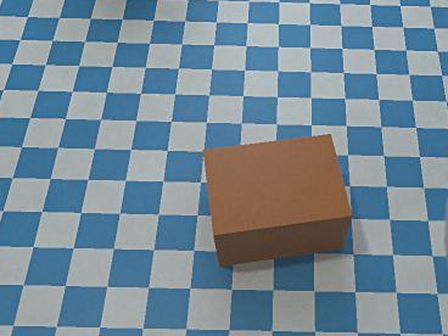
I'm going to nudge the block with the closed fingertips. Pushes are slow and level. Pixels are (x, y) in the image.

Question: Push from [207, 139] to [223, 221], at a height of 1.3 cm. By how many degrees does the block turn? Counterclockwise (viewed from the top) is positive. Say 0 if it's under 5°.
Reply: 40
